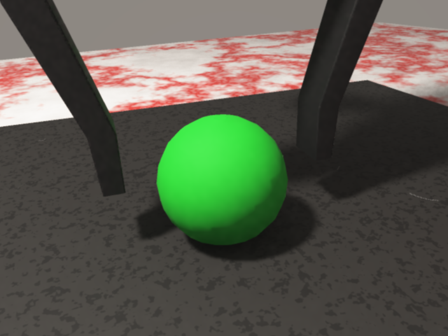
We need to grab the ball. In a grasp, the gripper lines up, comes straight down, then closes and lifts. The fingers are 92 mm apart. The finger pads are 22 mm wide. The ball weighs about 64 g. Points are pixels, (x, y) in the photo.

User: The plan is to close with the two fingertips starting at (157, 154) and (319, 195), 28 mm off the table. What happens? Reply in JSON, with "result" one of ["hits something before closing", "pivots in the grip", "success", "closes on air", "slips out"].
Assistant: {"result": "success"}
